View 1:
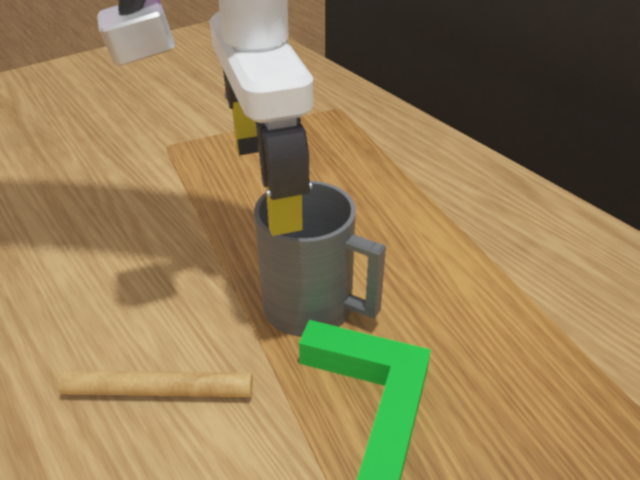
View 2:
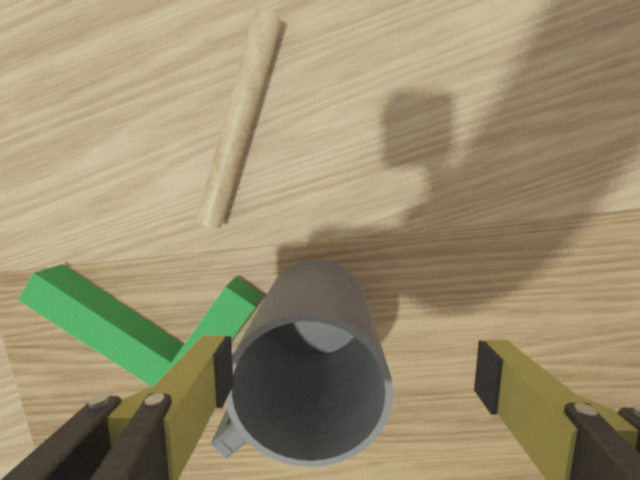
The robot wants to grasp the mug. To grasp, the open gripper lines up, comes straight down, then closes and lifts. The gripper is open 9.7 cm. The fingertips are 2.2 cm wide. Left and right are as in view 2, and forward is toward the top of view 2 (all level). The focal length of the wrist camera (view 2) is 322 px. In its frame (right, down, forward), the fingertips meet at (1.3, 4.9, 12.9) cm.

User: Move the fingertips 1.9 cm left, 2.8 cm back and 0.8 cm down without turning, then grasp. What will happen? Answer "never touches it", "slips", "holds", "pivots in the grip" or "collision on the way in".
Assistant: never touches it

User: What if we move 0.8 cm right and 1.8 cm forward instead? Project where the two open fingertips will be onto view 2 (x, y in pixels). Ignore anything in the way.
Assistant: (249, 319) and (499, 323)

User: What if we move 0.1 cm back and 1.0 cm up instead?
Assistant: (225, 377) and (487, 383)
